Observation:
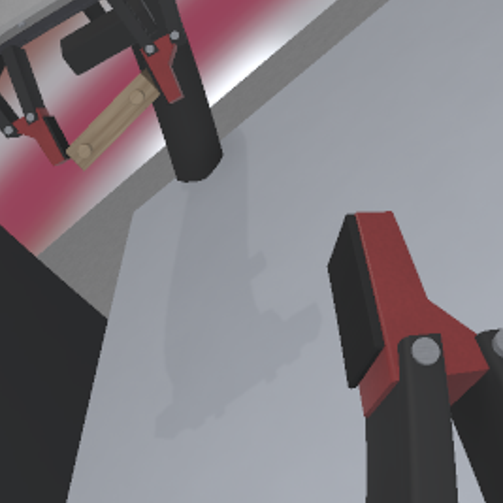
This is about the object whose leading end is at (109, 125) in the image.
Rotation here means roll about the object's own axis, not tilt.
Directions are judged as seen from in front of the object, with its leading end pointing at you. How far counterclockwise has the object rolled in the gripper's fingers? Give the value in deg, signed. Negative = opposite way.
+17
